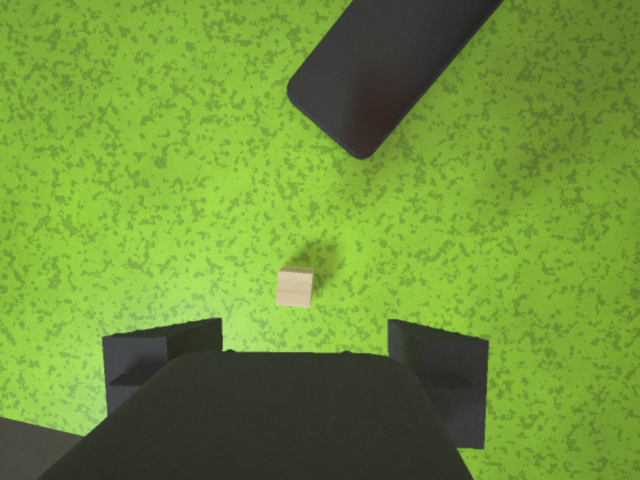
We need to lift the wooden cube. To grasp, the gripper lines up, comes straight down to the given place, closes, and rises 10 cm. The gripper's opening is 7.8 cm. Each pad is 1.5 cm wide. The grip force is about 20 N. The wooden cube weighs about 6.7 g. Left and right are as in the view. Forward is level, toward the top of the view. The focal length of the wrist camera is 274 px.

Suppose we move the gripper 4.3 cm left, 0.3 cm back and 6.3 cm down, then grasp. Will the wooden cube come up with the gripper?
No.

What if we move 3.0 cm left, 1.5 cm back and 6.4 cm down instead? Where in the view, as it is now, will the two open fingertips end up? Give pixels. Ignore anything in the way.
(216, 316) and (325, 317)

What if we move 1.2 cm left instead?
(198, 332) and (361, 334)
